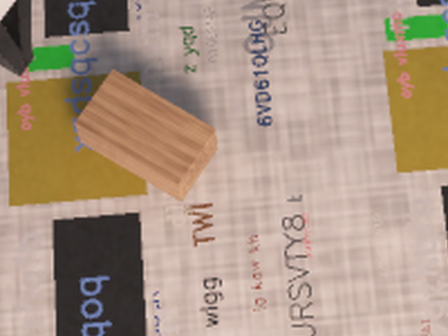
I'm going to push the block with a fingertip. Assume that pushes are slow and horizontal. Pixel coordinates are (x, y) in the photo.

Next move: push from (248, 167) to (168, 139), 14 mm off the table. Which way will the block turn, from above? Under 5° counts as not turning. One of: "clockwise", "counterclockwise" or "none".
none
